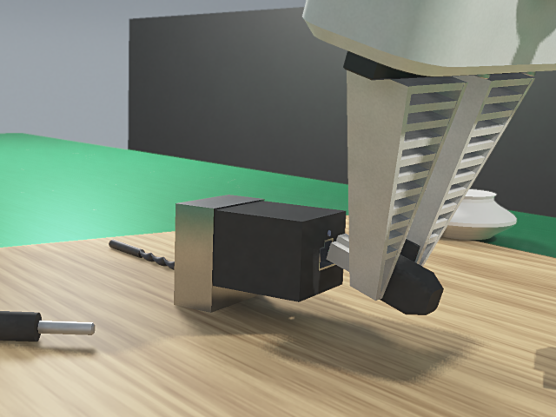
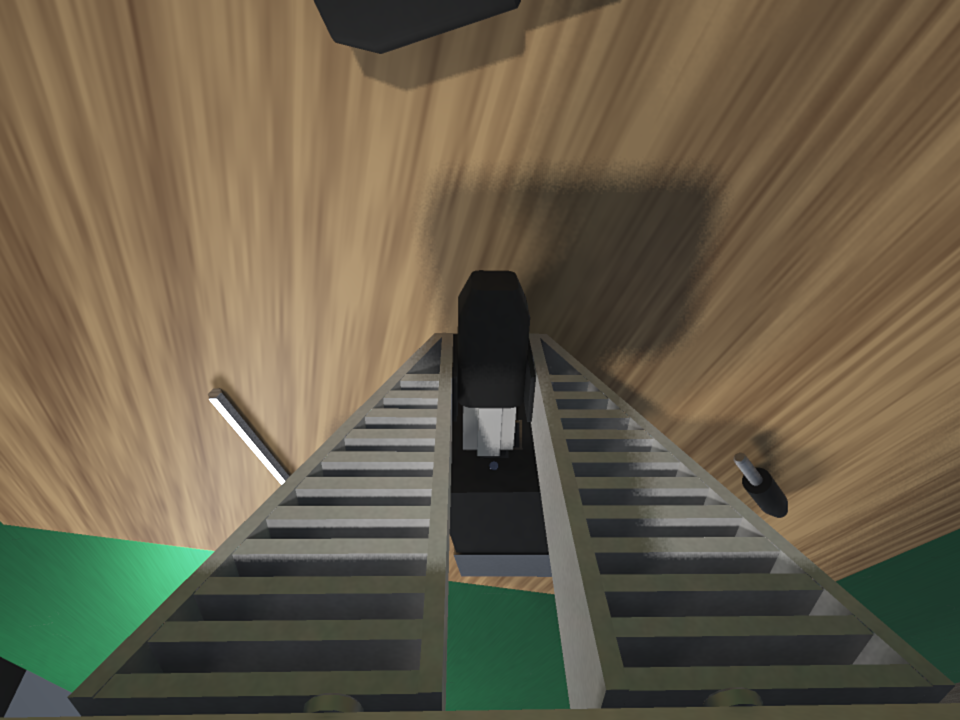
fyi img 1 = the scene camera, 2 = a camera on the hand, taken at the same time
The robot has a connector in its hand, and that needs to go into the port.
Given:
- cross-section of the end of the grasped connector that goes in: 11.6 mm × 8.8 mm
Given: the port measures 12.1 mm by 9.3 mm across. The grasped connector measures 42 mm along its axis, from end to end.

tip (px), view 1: [337, 247]
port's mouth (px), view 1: [327, 256]
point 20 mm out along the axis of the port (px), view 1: [378, 264]
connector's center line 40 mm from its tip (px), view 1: [430, 299]
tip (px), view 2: [487, 440]
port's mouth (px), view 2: [494, 435]
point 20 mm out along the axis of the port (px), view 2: [487, 386]
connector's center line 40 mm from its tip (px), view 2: [494, 287]
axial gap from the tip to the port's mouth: 3 mm
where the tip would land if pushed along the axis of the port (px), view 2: [488, 447]
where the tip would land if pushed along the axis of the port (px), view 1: [330, 246]

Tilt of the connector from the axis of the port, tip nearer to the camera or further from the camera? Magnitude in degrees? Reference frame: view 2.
nearer, 16°

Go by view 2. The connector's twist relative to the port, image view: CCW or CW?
CCW

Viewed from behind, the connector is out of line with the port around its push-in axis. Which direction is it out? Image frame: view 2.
Counterclockwise

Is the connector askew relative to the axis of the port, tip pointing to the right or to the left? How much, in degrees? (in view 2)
left, 9°

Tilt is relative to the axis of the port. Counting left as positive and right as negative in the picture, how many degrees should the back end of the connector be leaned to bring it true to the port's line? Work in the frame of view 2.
9°

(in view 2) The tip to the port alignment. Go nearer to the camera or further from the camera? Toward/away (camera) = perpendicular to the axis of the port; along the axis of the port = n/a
further

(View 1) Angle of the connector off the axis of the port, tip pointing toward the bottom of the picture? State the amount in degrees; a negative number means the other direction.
-18

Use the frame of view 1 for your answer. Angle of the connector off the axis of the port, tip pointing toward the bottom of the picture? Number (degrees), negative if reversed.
-18
